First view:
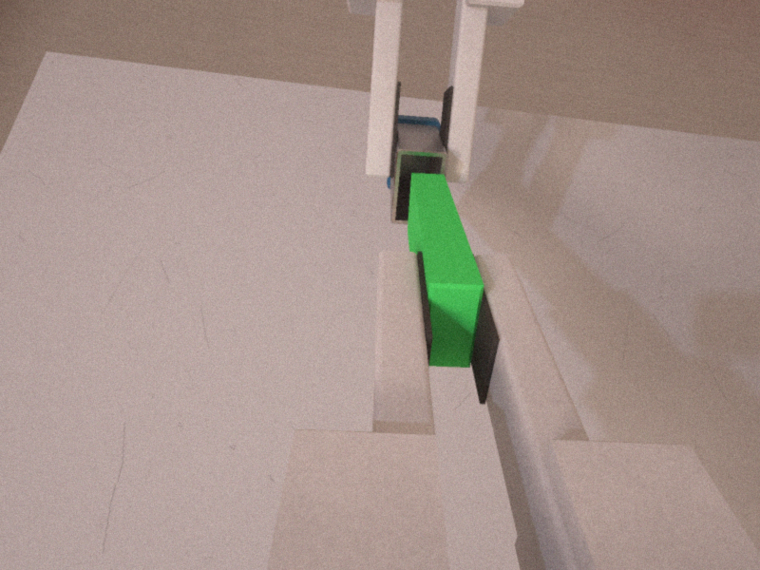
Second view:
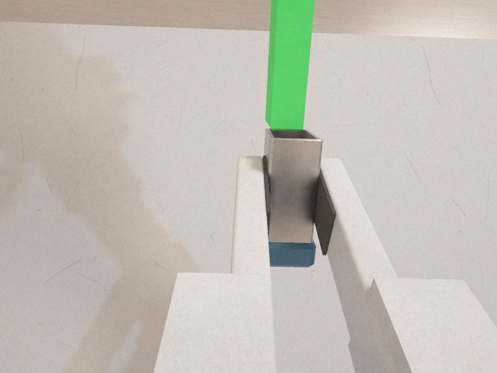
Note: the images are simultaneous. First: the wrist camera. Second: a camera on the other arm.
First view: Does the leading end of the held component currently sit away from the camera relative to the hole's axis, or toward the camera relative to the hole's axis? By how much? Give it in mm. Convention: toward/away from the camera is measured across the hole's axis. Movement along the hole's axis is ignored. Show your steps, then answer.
The first view: tip at (425, 202), hole at (418, 189)
The second view: tip at (282, 126), hole at (291, 133)
Let g be the gap along the axis, d the offset away from the first view's camera, and s the offset to the right in the first view
s ≈ 1.8 mm
In the first view it looks 5.2 mm out along the axis: 0.36 g + 0.93 d - 0.01 s = 5.2
In the second view it looks 2.6 mm out along the axis: 0.99 g + 0.12 d - 0.05 s = 2.6
Solving: g = 2.1 mm, d = 4.8 mm
Answer: Away, 4.8 mm

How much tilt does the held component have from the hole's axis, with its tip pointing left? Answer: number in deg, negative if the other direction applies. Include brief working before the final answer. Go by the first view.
Tip at (425, 202)
50 mm back along its center line: (437, 263)
If it were straight, that would be at (436, 269)
The difference has a component of 2.0 px right
At about 3.53 px/mm, that's 2.0 / 3.53 = 0.6 mm
Its tail end leans asin(0.6 / 50) = 1° that way, so its tip points left
Answer: 1

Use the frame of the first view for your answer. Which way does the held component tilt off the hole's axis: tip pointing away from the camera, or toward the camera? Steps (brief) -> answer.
Tip at (425, 202)
50 mm back along its center line: (437, 263)
If it were straight, that would be at (436, 269)
The difference has a component of 5.9 px toward the camera
At about 3.03 px/mm, that's 5.9 / 3.03 = 1.9 mm
Its tail end leans asin(1.9 / 50) = 2° that way, so its tip points away from the camera
Answer: Away

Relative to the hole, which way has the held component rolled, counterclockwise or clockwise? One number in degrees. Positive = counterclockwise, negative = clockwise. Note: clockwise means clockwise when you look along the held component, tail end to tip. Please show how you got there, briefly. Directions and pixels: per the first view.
Across its tip, its midline runs from (411, 202) to (438, 203)
Matched to the hole, that would run from (411, 201) to (438, 203)
So it's rolled about 2° counterclockwise
Answer: 2

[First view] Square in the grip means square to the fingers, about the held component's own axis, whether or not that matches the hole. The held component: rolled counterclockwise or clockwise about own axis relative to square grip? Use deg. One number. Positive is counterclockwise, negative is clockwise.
0

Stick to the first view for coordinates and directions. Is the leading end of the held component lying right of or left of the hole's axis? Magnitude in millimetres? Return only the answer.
Right, 1.8 mm

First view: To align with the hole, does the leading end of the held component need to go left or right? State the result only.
Left

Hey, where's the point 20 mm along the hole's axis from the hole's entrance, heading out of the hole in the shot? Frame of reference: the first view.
(421, 211)

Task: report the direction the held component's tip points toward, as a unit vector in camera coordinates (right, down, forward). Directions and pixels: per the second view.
[-0.03, 0.94, 0.33]

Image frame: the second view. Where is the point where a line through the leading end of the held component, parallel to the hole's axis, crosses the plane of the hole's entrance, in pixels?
(282, 131)

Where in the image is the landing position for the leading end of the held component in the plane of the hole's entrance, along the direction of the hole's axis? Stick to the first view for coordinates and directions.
(424, 200)

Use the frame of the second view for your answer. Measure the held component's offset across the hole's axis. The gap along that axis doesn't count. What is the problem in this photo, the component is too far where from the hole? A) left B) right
A

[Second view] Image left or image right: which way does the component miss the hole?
Image left
